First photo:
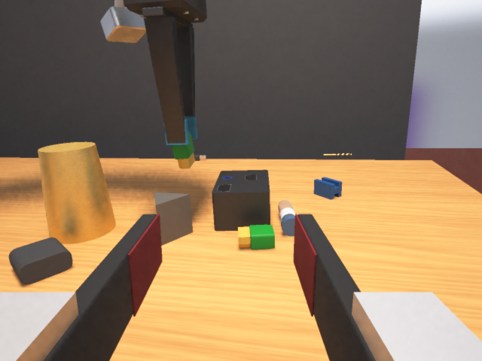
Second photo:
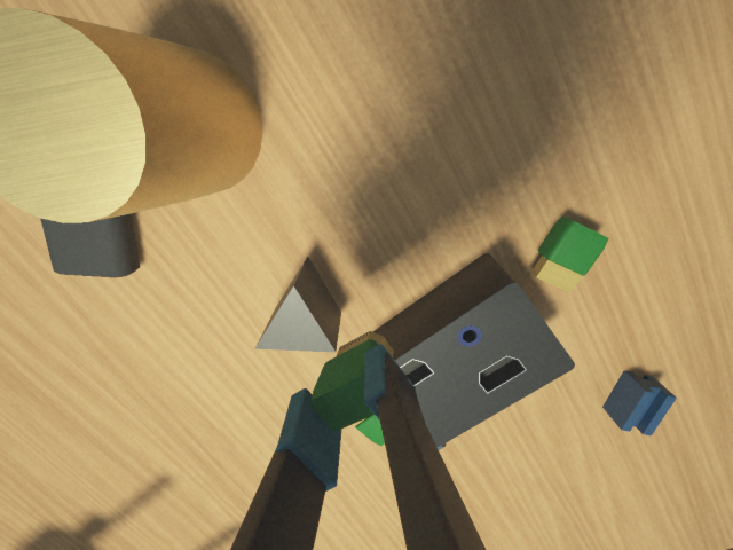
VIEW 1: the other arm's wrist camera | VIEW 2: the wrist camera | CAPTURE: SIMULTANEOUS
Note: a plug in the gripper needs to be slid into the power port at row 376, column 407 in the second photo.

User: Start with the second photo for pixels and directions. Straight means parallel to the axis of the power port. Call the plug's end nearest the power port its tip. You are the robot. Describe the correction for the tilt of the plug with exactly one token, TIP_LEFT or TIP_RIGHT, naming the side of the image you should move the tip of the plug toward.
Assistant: TIP_LEFT
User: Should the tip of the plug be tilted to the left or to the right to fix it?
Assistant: The tip should be tilted to the left.
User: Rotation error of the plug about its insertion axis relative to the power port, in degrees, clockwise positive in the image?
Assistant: +4
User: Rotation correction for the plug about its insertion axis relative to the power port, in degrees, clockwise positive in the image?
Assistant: -4
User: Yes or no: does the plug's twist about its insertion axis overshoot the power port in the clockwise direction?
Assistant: Yes
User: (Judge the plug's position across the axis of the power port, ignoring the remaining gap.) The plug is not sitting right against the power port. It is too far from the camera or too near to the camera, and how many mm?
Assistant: Too near to the camera, by 33.3 mm.
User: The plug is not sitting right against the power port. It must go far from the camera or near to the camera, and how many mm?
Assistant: Far from the camera, by 33.3 mm.
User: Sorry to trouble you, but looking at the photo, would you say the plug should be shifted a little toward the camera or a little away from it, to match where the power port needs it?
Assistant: away
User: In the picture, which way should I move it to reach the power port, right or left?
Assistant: right
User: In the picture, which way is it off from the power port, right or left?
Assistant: left
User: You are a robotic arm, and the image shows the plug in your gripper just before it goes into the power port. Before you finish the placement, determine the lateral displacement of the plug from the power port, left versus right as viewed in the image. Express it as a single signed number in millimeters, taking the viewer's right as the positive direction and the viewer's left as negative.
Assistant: -19.0 mm
